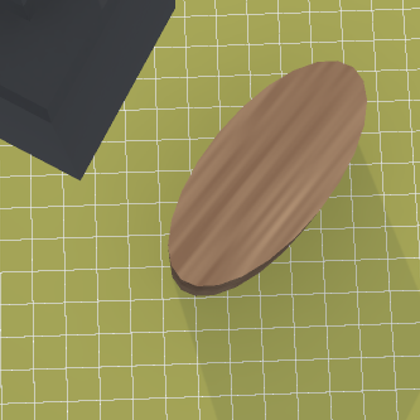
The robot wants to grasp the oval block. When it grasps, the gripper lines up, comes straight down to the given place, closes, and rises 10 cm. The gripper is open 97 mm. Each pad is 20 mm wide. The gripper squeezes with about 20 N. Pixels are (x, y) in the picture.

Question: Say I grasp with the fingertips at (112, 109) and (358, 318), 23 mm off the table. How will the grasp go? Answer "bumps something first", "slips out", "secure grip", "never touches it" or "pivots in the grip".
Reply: secure grip
